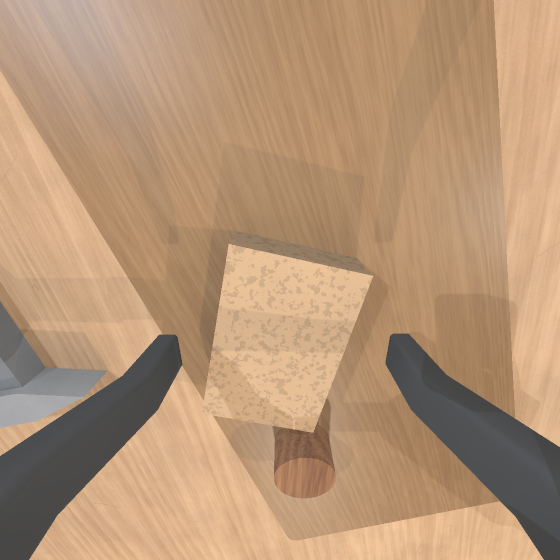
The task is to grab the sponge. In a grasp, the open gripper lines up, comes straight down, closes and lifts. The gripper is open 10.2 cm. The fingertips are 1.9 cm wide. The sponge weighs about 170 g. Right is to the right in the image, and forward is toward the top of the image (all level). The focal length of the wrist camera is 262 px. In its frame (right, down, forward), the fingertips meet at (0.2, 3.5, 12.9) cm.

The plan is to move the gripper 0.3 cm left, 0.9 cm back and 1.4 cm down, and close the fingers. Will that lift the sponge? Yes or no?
Yes
